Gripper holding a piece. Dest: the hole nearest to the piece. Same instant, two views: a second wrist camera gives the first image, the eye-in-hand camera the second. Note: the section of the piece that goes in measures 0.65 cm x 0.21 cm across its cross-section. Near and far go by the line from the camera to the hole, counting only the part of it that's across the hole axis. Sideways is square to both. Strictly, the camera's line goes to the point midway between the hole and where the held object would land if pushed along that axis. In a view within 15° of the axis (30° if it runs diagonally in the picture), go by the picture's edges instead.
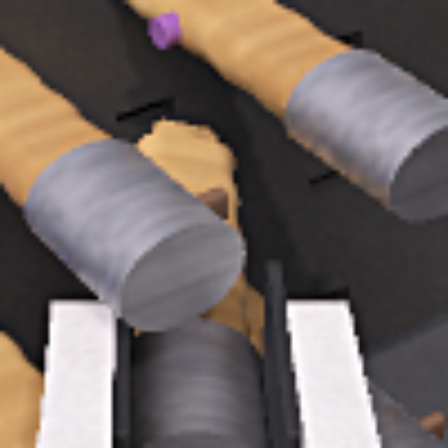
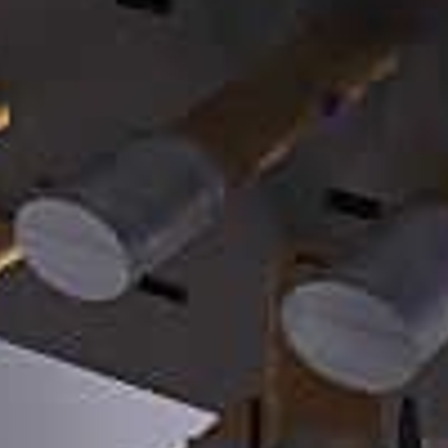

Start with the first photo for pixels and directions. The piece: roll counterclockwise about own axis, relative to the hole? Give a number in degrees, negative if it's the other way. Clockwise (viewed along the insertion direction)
-15
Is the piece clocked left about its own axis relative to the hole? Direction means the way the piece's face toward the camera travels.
No
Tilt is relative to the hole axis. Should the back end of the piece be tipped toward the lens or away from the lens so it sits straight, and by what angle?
Away from the lens, 23°
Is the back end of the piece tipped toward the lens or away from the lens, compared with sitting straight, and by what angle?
Toward the lens, 23°
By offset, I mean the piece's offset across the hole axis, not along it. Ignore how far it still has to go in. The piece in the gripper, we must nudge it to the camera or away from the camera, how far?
Away from the camera, 1.0 mm.
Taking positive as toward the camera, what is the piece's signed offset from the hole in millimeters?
+1.0 mm
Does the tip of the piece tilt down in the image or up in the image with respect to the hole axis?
Up
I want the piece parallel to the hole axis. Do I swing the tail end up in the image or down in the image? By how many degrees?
23° up
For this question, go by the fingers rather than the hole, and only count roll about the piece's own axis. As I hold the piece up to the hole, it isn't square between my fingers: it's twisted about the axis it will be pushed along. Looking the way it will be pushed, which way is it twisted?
Clockwise
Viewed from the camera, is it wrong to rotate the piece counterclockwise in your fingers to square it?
No
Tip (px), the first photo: [182, 130]
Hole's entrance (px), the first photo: [146, 115]
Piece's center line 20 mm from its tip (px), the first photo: [188, 243]
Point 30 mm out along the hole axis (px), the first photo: [320, 256]
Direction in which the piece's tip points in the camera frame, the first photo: [0.00, -0.51, 0.86]
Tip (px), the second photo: [317, 245]
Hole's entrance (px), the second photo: [352, 204]
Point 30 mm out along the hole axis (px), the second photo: [190, 344]
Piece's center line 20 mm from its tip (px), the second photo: [324, 357]
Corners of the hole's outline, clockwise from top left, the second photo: [322, 185], [382, 201], [382, 224], [322, 207]
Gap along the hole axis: 6.6 mm
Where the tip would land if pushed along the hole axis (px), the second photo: [350, 217]
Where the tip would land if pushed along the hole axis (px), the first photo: [148, 102]
